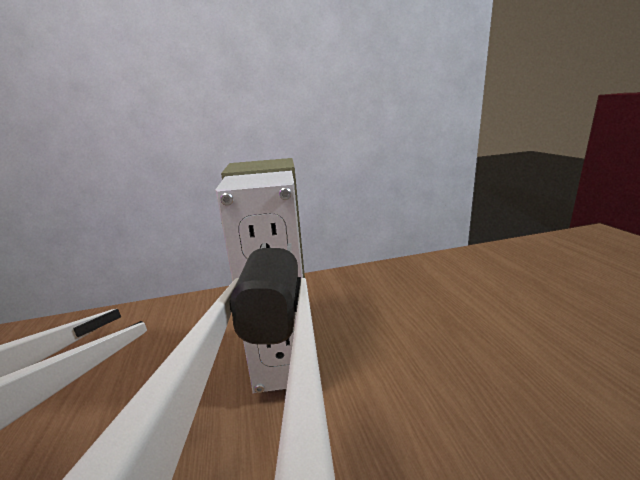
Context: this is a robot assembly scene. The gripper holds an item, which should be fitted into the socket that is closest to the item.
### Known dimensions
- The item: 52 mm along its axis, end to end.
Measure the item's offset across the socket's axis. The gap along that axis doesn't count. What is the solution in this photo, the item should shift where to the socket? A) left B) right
A

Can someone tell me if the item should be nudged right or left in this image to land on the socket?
It should be nudged left.

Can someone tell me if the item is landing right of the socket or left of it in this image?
It's landing right of it.

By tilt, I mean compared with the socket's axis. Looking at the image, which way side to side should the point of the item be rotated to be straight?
Left

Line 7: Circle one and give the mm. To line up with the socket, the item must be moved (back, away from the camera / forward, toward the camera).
Back, away from the camera, 1.1 mm

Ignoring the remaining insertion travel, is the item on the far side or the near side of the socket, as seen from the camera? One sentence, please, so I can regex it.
It is on the near side.

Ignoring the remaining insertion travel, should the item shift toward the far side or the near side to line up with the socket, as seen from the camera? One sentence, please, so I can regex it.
It should shift toward the far side.

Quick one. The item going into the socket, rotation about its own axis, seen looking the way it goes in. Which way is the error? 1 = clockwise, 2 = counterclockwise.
1

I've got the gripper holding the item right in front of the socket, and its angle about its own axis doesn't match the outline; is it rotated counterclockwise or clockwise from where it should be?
It's rotated 4° clockwise from where it should be.

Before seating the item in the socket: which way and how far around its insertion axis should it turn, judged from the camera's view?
counterclockwise 4°
